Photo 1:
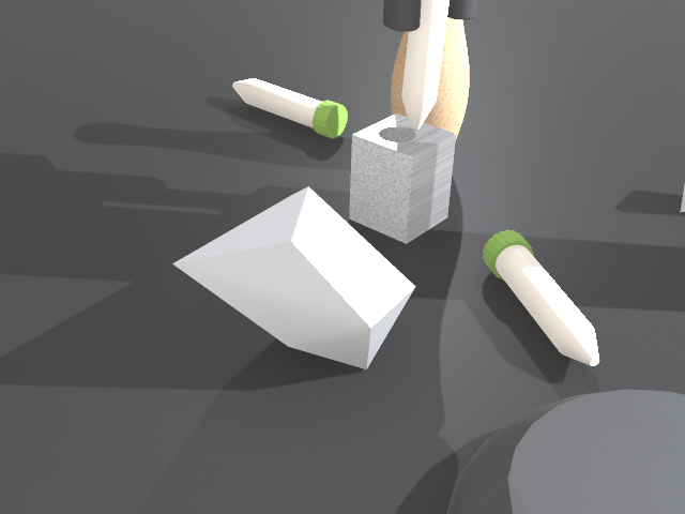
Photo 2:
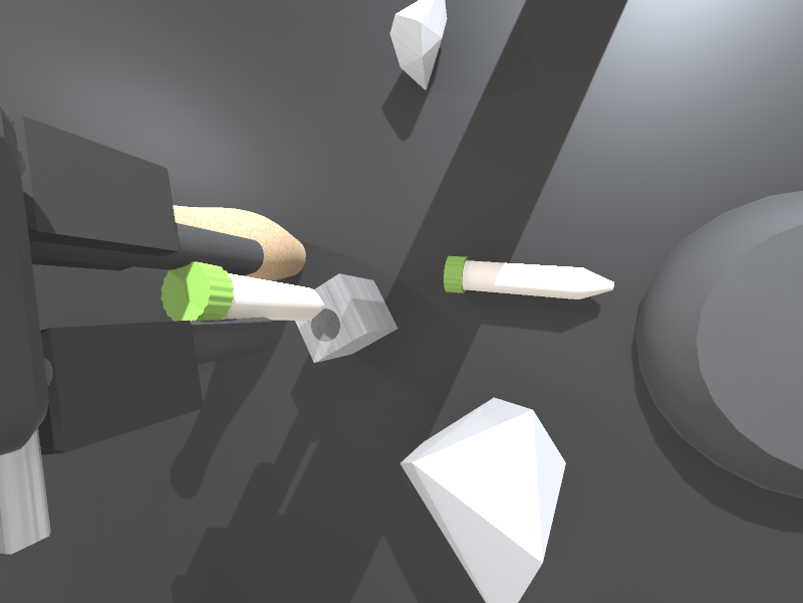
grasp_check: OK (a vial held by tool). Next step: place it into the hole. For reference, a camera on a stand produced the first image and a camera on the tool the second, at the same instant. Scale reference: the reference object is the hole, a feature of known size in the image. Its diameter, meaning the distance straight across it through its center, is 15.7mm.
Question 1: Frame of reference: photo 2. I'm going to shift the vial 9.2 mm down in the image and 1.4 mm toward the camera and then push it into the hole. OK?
No. Tilt the vial's back end 2° down in the image, pivoting on its tip. Then make that move, and push it straight in.
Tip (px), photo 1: (415, 127)
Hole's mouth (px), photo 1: (397, 134)
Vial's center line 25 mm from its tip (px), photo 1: (422, 71)
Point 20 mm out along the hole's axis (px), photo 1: (400, 89)
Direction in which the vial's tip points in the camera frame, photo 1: [-0.07, 0.85, 0.53]
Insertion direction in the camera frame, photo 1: [-0.03, 0.85, 0.53]
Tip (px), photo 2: (321, 305)
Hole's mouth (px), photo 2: (325, 325)
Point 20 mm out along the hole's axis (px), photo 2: (300, 326)
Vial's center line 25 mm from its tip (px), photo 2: (289, 302)
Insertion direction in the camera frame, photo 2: [0.33, 0.02, 0.94]
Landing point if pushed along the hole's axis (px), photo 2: (322, 305)
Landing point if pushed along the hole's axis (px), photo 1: (415, 130)
